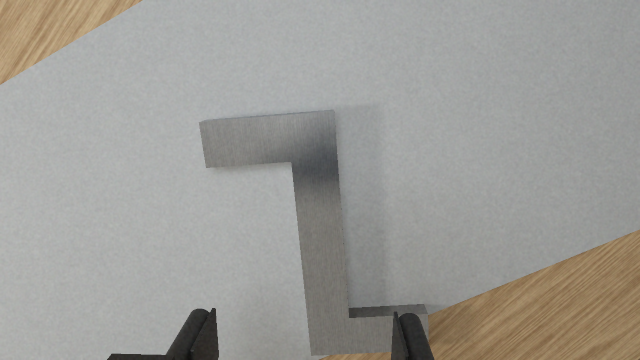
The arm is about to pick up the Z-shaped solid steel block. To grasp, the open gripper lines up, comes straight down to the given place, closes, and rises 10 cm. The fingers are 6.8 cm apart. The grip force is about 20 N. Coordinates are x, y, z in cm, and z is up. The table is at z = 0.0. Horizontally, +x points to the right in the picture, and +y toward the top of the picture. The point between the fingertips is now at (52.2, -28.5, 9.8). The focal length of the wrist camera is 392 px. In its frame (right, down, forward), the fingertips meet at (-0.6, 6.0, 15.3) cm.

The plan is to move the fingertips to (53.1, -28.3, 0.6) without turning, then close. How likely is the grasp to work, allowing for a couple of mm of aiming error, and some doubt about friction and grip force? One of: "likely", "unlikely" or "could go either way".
likely

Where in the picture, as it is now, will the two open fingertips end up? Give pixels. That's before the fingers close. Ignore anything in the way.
(274, 236) and (384, 238)

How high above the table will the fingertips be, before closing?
0.6 cm
